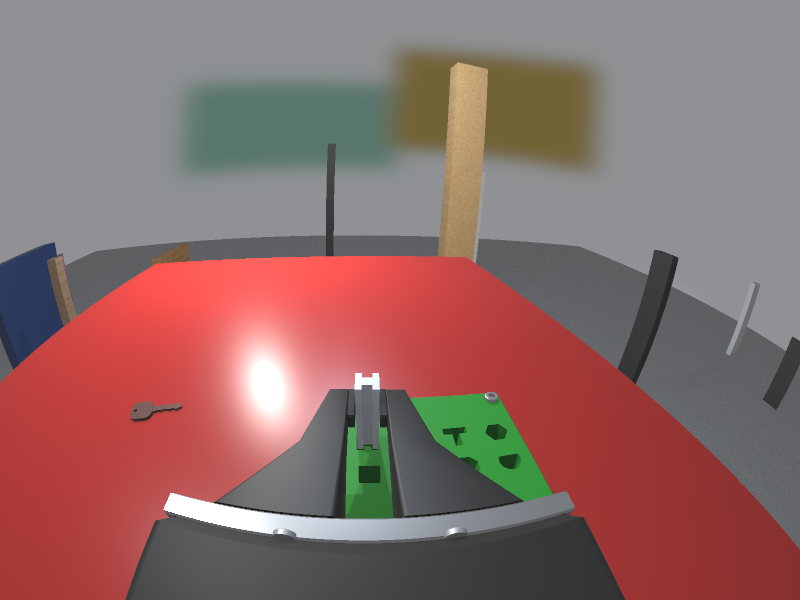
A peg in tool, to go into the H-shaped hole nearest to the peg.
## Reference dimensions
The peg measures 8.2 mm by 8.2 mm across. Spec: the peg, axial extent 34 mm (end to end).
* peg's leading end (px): (368, 440)
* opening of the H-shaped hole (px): (368, 441)
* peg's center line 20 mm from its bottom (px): (367, 408)
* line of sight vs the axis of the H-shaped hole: 42°
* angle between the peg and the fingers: 84°
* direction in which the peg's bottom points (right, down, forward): [-0.06, 0.88, 0.47]
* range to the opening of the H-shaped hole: 13.1 cm
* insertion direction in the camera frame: [-0.06, 0.93, 0.37]
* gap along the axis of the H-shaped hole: 1 mm
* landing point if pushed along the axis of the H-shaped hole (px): (368, 441)
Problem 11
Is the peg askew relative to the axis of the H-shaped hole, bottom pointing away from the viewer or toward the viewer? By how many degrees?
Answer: 6° away
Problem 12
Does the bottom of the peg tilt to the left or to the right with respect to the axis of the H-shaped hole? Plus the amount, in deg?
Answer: 0°
